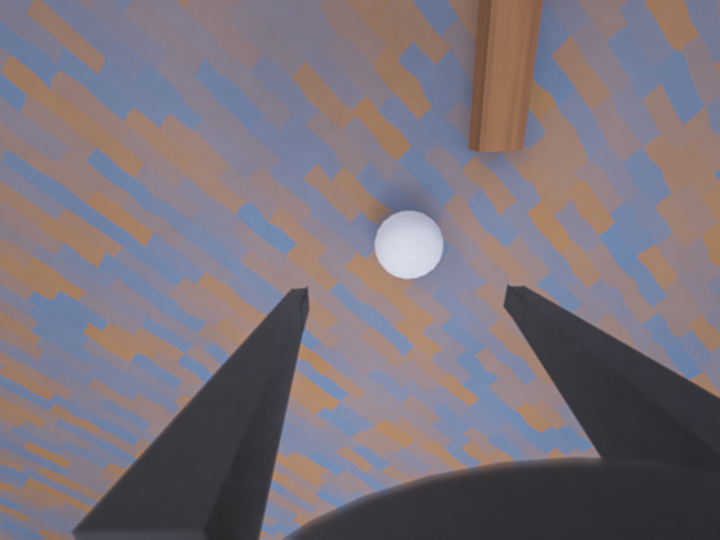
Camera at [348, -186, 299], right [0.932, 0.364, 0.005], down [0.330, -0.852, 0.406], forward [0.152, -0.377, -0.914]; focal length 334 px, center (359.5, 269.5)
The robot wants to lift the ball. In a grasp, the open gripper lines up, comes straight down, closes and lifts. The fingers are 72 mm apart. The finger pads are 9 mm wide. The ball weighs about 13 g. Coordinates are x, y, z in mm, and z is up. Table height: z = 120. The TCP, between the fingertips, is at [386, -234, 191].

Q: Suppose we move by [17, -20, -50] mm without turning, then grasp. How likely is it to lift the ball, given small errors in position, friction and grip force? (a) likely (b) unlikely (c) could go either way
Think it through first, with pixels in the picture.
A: Open fingertips: [340, 293] and [475, 292]
Their height above the table: 21 mm
Way in: clear.
Between the pads: nothing. They close 4 mm to the side of it.
Answer: b
